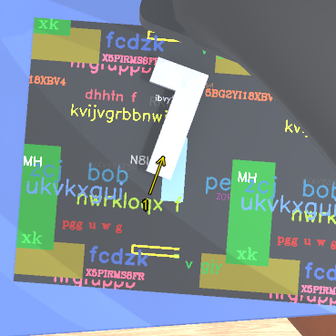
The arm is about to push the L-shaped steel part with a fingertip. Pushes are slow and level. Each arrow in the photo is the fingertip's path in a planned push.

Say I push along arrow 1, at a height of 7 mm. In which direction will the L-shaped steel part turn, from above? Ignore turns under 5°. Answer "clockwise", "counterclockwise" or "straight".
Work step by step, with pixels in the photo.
The push goes from (149, 193) to (163, 157).
In the photo, it goes mostly up.
The center of mass is at (175, 113).
The push's line passes through the center of mass.
Pushing up, through the center of mass, slides it with almost no turn.
Answer: straight
